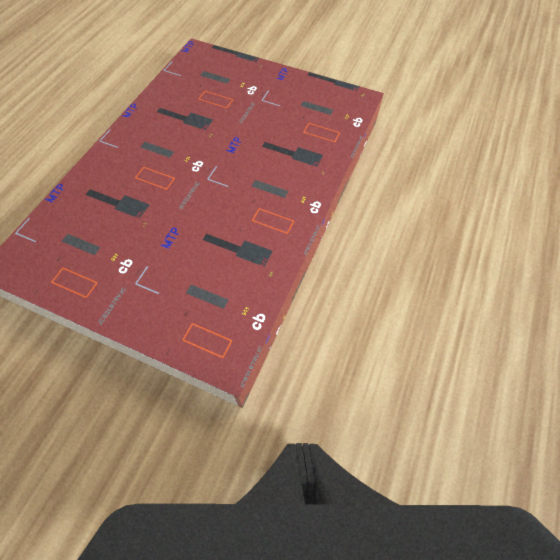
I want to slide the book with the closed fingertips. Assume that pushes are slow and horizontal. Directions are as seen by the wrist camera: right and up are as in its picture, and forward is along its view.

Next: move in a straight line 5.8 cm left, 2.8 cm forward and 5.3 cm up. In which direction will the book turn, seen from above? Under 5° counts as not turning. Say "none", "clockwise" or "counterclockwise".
clockwise
